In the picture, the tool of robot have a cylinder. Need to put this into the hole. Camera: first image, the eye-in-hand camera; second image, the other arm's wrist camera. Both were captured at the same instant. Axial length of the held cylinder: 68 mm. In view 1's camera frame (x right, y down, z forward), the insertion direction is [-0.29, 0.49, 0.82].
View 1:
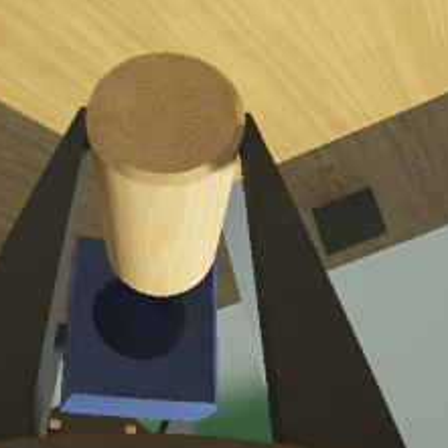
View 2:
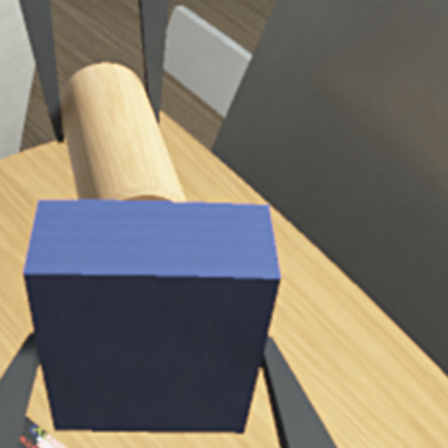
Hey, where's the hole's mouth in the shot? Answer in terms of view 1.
[140, 313]

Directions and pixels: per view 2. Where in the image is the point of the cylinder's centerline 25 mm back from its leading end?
[122, 173]

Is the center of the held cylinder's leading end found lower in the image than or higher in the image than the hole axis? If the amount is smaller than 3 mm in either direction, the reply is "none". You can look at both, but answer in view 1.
Higher

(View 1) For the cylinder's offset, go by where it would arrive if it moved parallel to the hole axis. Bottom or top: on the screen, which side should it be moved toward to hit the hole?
bottom

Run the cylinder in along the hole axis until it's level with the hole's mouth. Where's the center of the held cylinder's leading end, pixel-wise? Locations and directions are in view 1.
[136, 285]

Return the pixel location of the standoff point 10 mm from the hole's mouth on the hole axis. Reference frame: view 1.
[147, 303]

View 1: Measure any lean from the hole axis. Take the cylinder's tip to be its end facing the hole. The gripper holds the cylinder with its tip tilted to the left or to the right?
The tip is tilted to the right.

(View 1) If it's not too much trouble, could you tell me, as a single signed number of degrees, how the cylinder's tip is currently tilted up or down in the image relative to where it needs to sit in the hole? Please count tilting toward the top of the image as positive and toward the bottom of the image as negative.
+3°

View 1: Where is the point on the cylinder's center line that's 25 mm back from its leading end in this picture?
[162, 207]

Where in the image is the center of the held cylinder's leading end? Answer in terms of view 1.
[160, 245]

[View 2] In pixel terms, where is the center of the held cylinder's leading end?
[139, 230]

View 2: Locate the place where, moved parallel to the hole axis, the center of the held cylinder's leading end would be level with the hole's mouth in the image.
[135, 318]

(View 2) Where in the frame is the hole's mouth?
[141, 292]

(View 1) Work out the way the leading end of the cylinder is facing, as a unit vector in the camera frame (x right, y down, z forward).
[-0.07, 0.47, 0.88]

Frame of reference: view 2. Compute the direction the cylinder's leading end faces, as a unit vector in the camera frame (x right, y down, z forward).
[0.24, 0.82, -0.52]

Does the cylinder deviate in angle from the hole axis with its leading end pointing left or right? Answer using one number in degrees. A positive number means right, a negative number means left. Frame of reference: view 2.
13

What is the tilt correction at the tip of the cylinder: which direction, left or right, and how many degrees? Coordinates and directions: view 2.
Left, 13°
